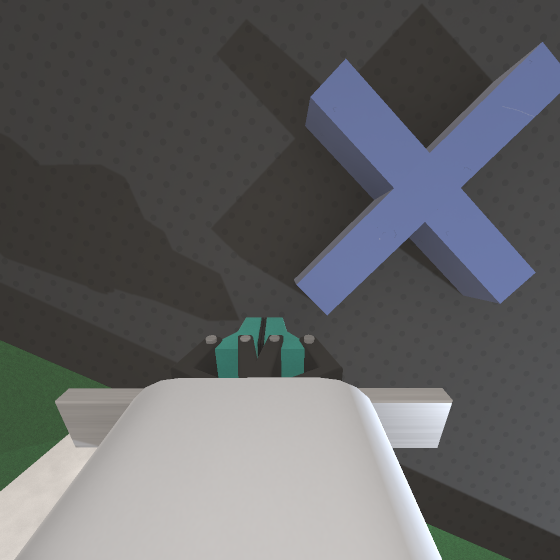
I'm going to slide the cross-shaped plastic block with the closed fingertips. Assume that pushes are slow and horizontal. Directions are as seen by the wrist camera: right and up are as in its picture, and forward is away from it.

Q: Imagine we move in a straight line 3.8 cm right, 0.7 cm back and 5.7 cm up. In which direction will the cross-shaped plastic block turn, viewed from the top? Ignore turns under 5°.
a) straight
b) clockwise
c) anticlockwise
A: b
